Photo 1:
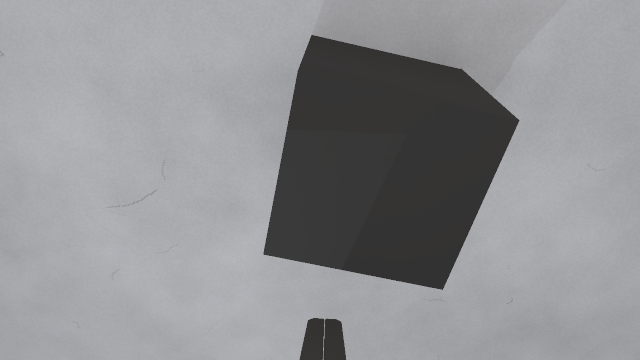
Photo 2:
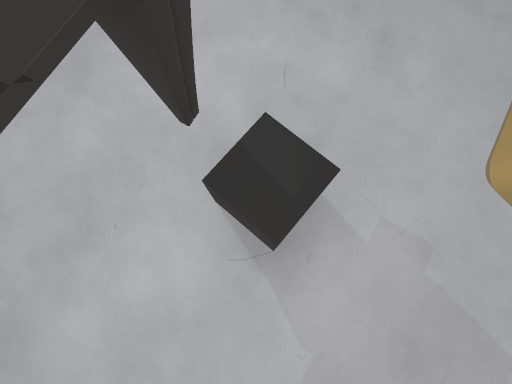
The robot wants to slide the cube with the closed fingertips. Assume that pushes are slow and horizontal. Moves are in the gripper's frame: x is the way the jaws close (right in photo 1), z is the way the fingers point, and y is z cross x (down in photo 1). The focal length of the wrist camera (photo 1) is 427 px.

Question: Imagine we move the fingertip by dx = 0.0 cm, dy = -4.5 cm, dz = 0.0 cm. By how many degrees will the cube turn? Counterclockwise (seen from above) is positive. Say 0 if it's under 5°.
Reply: -7

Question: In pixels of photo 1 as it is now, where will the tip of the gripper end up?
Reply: (329, 213)
